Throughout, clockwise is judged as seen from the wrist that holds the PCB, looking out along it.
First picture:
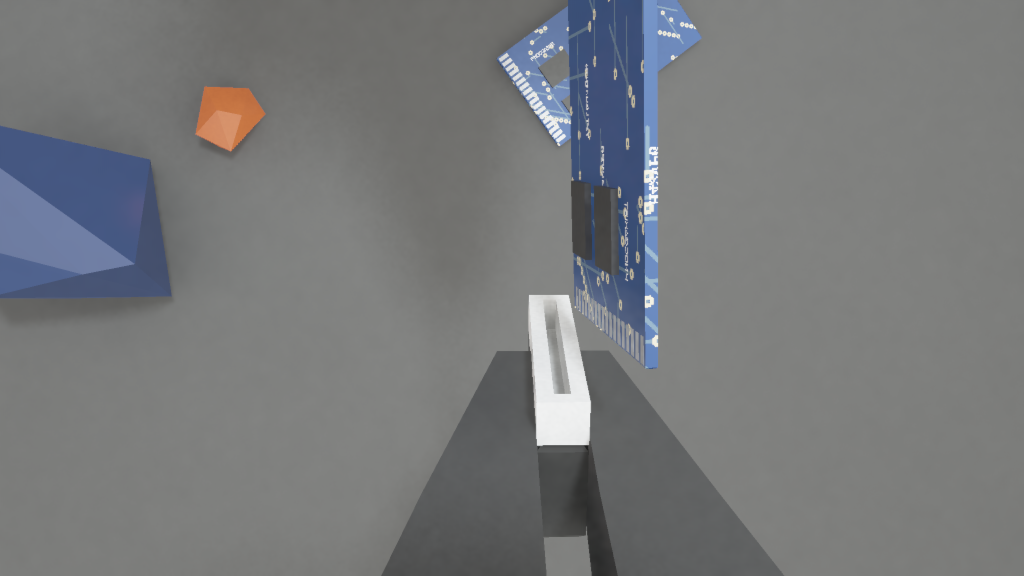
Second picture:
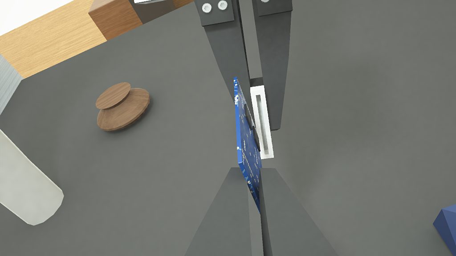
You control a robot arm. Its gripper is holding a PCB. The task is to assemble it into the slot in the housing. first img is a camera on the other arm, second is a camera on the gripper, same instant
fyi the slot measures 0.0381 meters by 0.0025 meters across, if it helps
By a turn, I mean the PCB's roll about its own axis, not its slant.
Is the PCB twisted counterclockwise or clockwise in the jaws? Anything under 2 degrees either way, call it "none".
counterclockwise
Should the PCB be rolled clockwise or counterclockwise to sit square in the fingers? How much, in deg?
20 degrees clockwise
